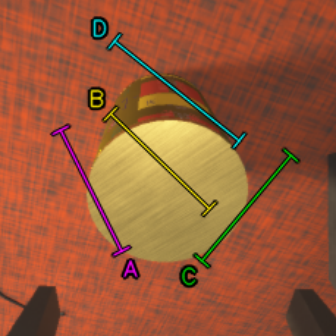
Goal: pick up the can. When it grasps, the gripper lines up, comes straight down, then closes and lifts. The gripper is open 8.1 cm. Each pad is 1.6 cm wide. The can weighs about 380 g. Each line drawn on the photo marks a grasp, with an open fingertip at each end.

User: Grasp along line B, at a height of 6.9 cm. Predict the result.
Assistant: It's held firmly, and lifts cleanly.
